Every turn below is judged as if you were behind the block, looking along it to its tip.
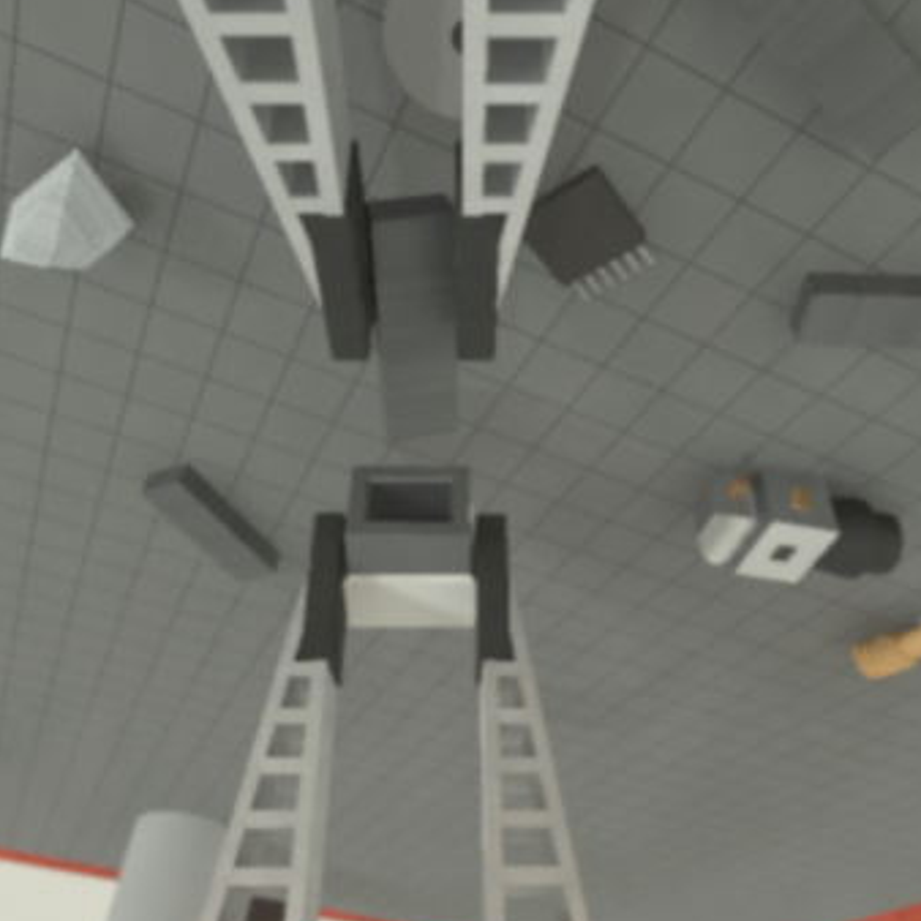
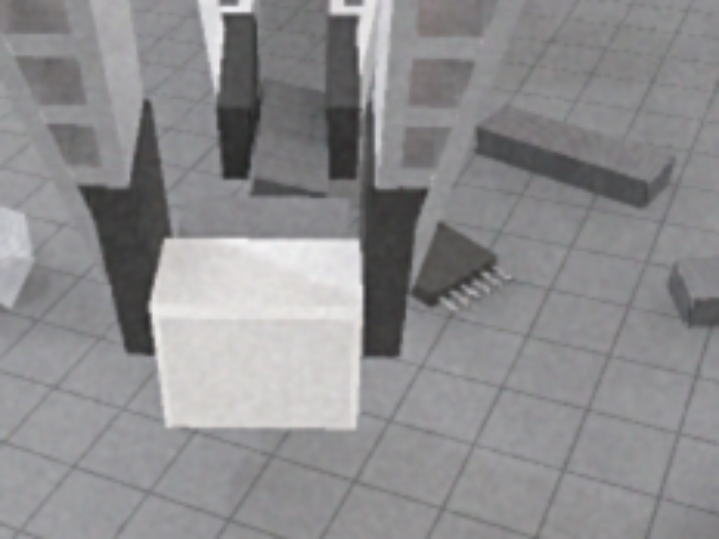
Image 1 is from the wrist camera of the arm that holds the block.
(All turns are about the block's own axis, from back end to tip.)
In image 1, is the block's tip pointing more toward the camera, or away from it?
away

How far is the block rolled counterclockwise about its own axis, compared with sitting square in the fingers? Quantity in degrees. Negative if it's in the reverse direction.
13.8

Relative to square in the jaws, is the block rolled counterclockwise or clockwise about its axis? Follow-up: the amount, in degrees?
13.8° counterclockwise

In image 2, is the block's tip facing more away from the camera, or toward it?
toward
